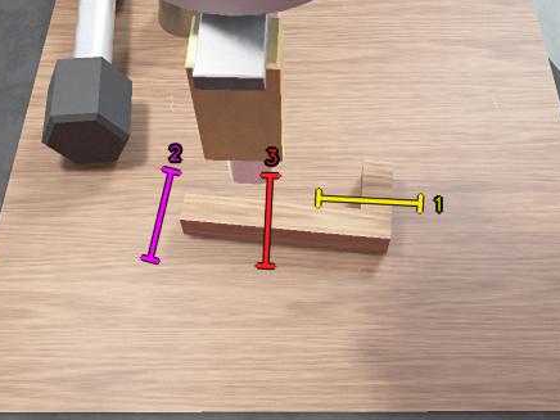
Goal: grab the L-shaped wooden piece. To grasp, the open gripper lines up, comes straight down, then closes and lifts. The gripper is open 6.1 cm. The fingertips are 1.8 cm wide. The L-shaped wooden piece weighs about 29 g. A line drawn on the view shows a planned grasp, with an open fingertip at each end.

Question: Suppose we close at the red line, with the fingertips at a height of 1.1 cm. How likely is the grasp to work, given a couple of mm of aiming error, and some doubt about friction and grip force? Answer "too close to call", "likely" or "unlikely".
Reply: likely
